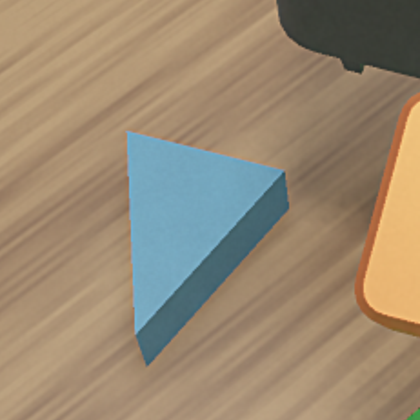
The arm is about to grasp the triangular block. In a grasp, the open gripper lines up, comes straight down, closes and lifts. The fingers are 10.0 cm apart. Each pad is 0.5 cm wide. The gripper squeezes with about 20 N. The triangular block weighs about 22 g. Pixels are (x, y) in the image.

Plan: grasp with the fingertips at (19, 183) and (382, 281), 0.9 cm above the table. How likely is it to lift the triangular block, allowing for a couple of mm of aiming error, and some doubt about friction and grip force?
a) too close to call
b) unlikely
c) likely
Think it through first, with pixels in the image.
Way in: clear.
The fingers overlap it by 1.2 cm from their tips.
Width at the pads: 3.2 cm
Once gripped, the pads press on it about 20° from head-on.
Weight: about 22 g
Center of mass: (187, 228), 0.1 cm horizontally from the middle of where it's gripped
The pads can hold that.
Answer: c
